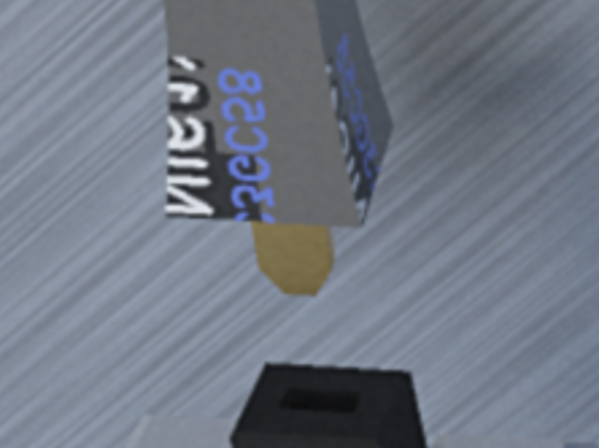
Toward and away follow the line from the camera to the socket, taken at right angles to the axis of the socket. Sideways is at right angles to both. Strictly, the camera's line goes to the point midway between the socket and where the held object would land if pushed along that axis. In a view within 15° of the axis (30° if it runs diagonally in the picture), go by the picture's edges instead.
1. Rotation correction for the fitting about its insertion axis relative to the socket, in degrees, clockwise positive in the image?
+5
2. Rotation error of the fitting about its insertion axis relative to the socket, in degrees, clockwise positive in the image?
-5
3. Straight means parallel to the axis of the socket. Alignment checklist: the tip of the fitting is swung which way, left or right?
left
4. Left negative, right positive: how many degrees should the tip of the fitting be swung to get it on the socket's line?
4°
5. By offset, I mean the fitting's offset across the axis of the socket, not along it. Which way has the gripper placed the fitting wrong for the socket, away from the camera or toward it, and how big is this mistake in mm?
Away from the camera, 1.0 mm.
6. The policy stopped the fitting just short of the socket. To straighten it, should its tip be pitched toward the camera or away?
Its tip should be pitched toward the camera.
